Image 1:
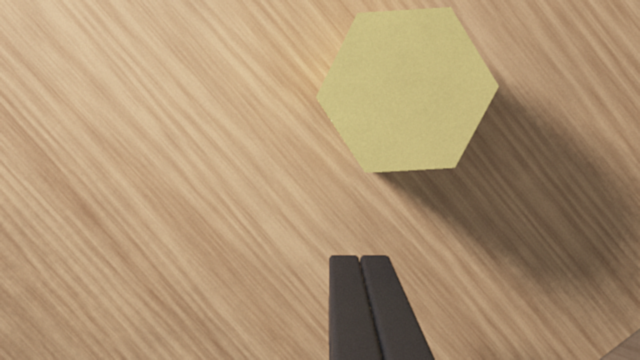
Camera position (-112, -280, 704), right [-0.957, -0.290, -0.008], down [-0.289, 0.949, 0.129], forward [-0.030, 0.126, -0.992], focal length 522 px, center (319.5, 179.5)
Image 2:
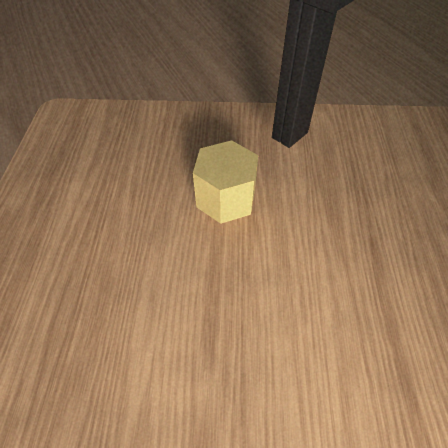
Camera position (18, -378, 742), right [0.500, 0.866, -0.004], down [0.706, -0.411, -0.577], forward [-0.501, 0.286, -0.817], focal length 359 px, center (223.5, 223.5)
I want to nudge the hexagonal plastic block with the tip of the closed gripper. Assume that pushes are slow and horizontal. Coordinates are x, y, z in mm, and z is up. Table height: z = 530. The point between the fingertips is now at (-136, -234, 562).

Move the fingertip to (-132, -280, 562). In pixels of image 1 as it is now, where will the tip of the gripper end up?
(395, 133)

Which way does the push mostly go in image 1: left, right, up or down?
up

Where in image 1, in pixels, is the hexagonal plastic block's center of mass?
(397, 94)

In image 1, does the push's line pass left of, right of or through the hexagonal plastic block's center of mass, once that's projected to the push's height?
Through it

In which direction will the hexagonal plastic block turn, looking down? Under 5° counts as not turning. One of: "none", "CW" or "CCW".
none

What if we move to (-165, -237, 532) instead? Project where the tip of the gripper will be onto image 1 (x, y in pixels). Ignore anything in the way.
(436, 278)

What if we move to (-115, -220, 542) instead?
(279, 294)
